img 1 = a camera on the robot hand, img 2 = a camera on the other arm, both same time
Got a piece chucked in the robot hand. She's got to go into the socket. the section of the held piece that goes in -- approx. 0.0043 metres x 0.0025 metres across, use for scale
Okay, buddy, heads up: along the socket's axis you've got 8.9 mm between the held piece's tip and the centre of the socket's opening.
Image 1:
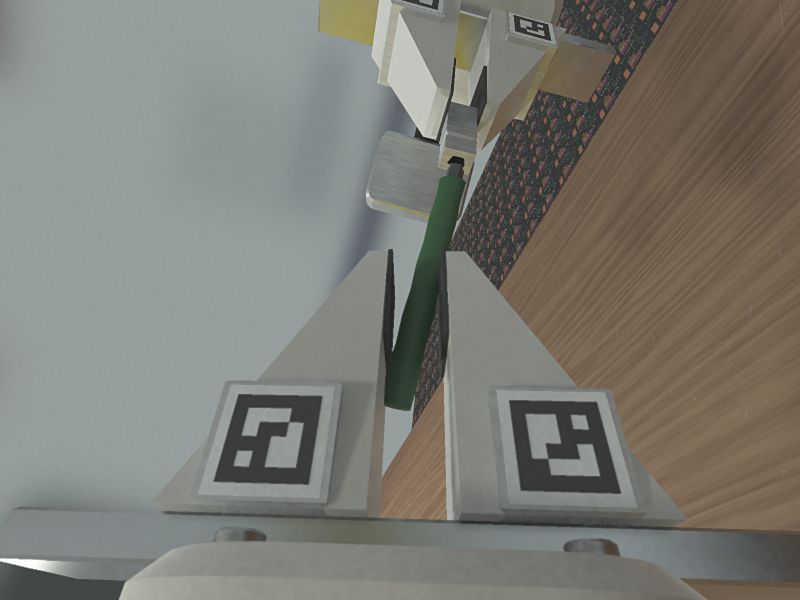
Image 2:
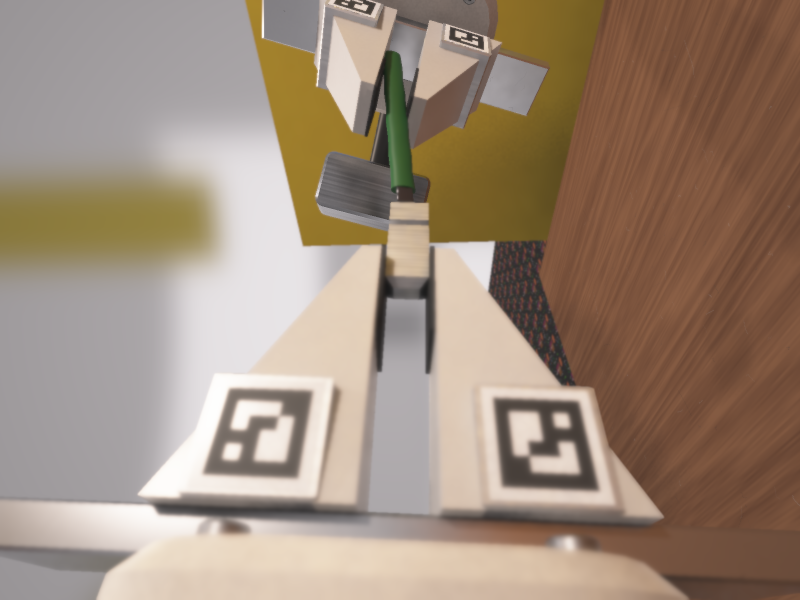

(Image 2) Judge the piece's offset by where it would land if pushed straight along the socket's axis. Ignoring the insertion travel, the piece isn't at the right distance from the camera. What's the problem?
It's too far from the camera.

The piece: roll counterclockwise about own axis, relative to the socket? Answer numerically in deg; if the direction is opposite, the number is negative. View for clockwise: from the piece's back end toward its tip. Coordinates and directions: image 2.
13

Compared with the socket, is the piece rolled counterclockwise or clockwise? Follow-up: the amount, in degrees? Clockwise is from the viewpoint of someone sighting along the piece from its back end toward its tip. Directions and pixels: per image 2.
Counterclockwise, 13°

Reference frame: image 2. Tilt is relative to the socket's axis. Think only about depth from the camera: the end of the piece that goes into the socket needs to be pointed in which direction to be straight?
Toward the camera

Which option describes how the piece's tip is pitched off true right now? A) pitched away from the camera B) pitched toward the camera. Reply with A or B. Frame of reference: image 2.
A

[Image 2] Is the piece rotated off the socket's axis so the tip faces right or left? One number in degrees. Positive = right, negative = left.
6

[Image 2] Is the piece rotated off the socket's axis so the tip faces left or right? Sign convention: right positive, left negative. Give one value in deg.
6

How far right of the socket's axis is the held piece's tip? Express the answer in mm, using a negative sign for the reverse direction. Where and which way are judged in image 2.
-1.2

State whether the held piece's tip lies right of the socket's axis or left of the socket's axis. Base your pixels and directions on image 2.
Left
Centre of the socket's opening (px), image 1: [456, 161]
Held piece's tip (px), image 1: [456, 167]
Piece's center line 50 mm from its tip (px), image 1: [408, 351]
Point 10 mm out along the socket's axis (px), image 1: [455, 185]
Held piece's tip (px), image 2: [404, 204]
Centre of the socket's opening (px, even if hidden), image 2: [409, 214]
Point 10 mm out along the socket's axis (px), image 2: [410, 187]
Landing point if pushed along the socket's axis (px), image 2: [403, 228]
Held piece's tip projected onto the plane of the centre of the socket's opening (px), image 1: [457, 145]

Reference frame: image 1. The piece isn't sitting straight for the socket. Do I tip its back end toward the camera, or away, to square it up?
Toward

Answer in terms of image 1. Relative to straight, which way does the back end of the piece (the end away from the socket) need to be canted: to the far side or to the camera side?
Camera side
